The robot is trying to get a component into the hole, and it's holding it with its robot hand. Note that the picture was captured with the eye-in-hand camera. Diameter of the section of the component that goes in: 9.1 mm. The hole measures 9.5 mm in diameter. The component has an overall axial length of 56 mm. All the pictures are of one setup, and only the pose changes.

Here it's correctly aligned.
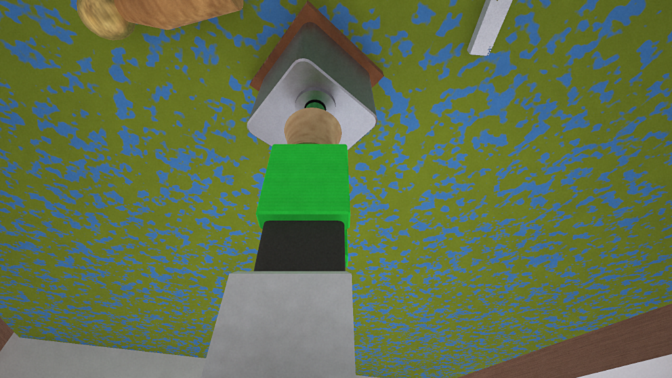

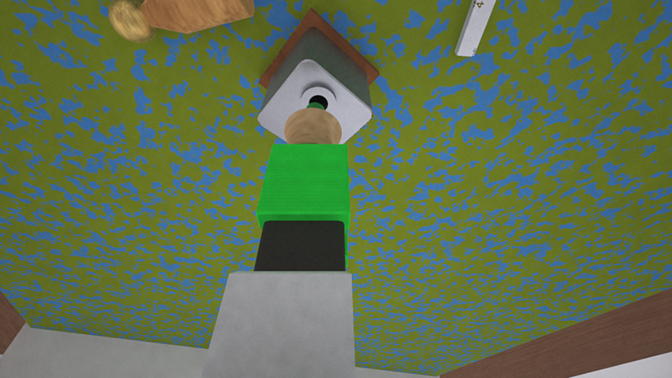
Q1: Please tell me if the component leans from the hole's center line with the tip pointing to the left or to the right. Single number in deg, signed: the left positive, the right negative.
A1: 0

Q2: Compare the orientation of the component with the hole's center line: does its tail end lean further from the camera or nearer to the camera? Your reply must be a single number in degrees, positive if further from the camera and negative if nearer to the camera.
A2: 0

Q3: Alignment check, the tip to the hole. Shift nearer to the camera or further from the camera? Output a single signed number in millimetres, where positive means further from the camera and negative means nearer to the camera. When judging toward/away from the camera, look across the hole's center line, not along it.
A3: 8

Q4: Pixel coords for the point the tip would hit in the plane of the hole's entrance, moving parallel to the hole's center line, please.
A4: [317, 89]

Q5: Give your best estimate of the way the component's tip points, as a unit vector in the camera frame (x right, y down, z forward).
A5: [0.00, -0.71, 0.70]

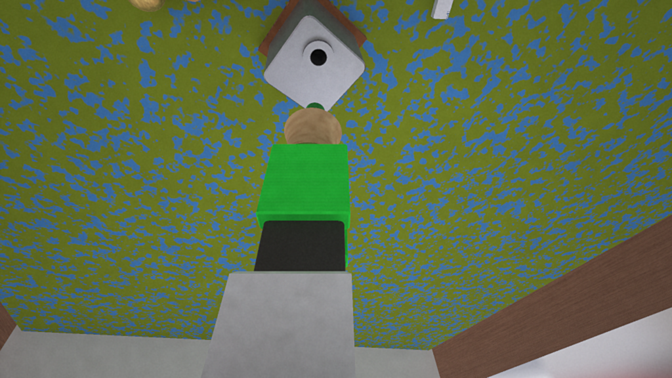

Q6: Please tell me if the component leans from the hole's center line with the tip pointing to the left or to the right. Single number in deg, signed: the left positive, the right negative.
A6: -5

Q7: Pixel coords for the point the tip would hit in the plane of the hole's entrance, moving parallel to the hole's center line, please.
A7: [311, 57]

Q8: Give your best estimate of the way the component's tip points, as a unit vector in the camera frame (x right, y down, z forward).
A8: [0.00, -0.71, 0.70]

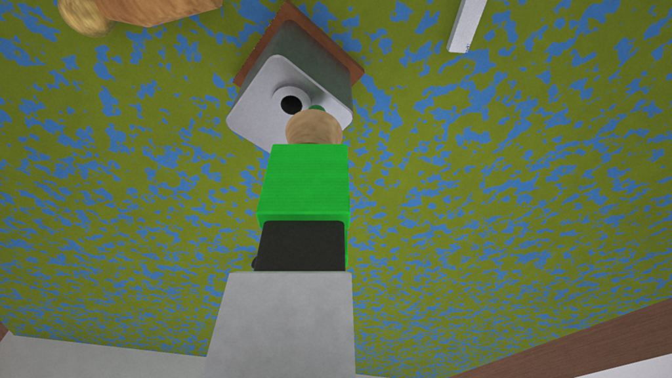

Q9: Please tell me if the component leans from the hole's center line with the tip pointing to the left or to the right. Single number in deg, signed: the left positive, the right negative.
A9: -1

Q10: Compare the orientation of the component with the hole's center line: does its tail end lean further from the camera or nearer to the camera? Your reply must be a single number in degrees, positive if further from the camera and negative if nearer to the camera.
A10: -1

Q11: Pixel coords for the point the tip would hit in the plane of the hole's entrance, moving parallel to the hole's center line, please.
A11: [316, 107]

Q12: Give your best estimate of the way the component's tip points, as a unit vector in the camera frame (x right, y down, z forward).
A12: [0.01, -0.70, 0.72]

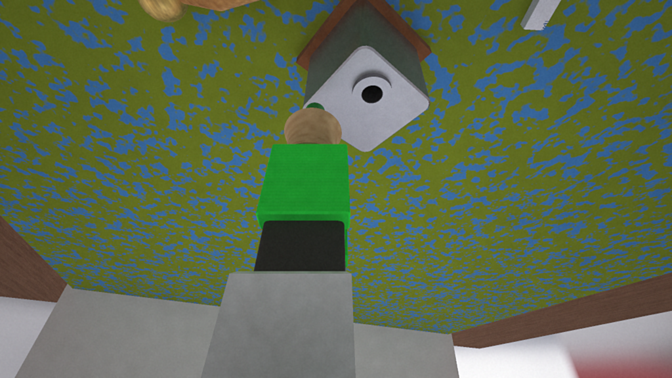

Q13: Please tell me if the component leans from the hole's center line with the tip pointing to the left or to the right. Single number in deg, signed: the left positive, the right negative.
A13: 1

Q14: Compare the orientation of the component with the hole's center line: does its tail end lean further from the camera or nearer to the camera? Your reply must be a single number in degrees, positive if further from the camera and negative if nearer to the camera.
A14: -8

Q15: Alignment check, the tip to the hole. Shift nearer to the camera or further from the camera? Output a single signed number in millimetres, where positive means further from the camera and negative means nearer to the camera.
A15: -1

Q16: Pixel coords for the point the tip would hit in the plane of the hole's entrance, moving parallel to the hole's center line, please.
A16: [316, 96]

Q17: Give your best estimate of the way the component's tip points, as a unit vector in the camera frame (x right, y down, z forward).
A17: [0.00, -0.71, 0.70]

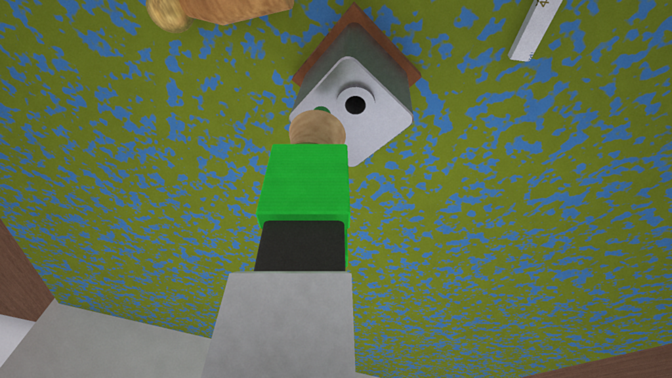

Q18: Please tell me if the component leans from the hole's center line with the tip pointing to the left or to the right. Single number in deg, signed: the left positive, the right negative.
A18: 2

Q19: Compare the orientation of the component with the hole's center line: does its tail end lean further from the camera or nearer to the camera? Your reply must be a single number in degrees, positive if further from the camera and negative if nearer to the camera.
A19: -3

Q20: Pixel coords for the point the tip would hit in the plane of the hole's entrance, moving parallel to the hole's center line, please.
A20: [324, 102]

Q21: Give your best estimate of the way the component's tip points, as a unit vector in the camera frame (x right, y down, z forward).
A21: [0.07, -0.68, 0.73]

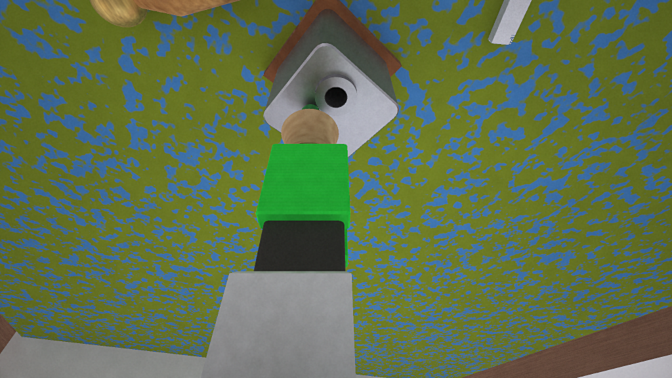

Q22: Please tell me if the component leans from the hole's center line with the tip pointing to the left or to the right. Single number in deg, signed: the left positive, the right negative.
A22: 3

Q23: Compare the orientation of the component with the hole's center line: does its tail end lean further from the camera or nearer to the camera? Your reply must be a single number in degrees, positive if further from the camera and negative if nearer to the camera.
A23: -1

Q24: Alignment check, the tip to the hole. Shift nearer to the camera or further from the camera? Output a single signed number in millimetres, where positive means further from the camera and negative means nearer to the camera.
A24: -8

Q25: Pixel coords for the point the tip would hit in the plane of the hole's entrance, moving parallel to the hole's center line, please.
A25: [310, 112]

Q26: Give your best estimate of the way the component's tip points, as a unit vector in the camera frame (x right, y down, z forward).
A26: [-0.05, -0.70, 0.71]

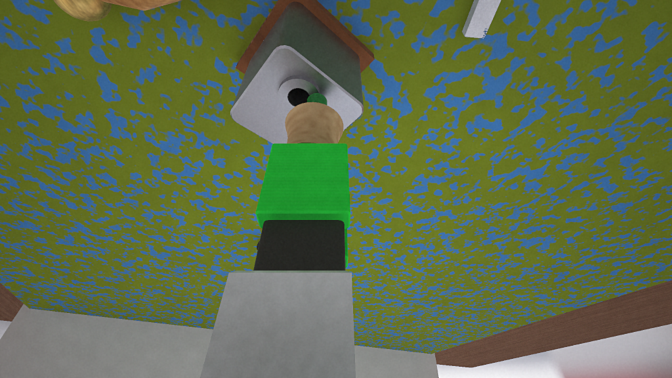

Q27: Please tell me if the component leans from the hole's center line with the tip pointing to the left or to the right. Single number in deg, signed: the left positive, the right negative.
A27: -1

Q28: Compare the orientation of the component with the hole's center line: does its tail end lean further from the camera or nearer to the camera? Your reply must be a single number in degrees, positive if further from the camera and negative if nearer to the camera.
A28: 1

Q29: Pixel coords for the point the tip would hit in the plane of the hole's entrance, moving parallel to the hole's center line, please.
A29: [317, 99]

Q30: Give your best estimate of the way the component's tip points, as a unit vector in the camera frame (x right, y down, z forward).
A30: [0.03, -0.78, 0.63]
